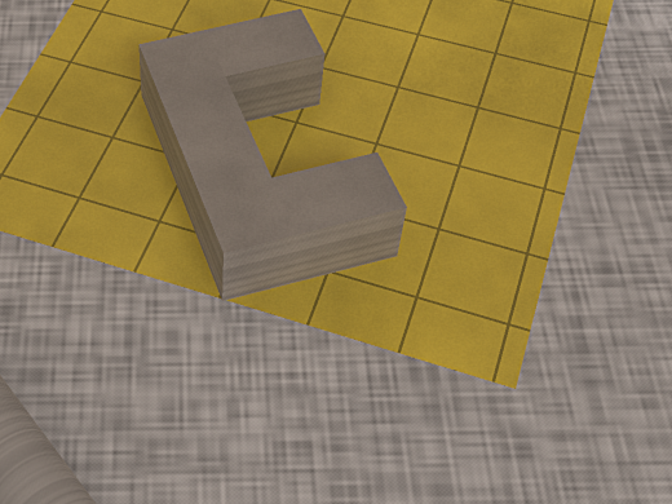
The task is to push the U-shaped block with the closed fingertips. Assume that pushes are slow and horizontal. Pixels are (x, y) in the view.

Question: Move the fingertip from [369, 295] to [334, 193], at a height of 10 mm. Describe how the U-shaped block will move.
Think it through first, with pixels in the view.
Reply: In the view, it goes mostly up.
The center of mass is at [249, 150]. Projected to the push's height, it's at [249, 159].
The push's line passes right of the center of mass.
Pushing up, right of the center of mass, turns it counterclockwise.
Answer: It slides, and turns counterclockwise by about 15° (seen from above).
